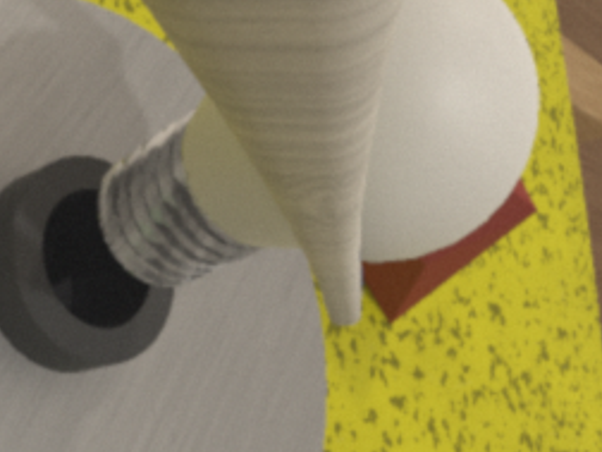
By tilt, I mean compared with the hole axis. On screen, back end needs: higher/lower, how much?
Lower, 6°
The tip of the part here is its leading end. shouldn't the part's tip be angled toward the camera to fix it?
yes
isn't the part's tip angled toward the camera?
no
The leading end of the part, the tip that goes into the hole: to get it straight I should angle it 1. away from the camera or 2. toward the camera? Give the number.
2
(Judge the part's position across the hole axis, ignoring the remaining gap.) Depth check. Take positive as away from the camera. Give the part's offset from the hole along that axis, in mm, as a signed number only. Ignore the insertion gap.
+2.5
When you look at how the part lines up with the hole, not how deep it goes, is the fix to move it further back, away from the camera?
No
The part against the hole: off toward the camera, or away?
away
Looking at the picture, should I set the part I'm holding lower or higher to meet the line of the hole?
lower
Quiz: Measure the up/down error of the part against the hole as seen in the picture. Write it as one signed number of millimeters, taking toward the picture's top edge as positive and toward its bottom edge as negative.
+3.2 mm
